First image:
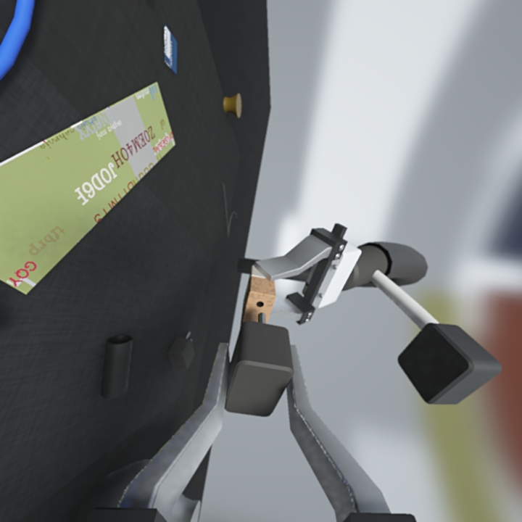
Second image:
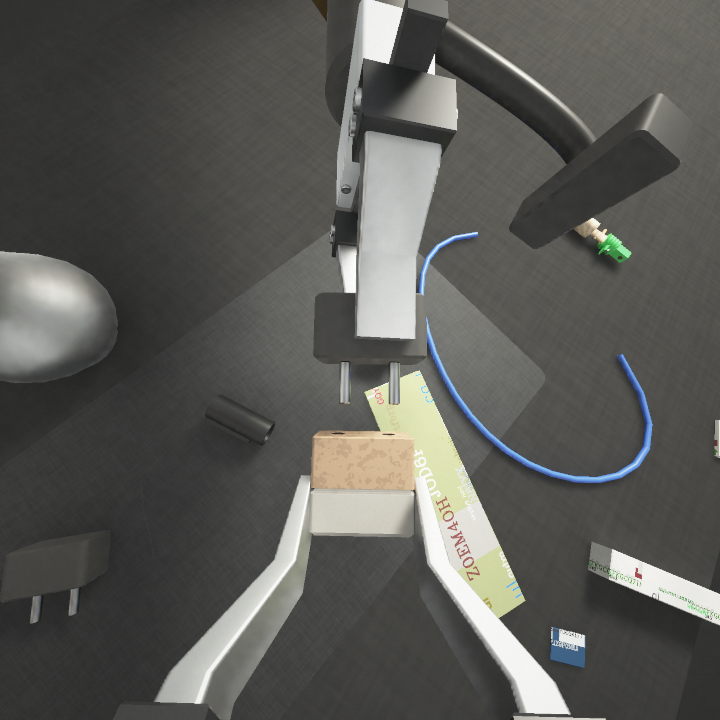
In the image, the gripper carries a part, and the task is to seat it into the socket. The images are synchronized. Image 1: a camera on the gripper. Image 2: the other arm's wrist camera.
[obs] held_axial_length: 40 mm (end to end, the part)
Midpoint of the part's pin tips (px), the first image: (258, 325)
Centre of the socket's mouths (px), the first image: (256, 314)
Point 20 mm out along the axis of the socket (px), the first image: (256, 339)
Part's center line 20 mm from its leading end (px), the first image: (257, 354)
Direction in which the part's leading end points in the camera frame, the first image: [0.01, -0.50, 0.87]
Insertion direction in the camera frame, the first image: [0.01, -0.50, 0.87]
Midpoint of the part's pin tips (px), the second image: (369, 404)
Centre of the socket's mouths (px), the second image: (363, 433)
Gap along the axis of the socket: 11.2 mm
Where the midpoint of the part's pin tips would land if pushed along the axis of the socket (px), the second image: (368, 434)
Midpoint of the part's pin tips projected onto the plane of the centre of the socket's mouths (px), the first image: (258, 312)
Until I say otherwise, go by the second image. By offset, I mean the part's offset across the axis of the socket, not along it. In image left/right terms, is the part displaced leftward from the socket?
No
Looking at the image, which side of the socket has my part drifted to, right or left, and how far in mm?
Right, 2.1 mm
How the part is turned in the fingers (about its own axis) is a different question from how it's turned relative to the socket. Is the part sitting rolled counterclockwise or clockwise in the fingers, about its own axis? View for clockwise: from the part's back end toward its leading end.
Clockwise
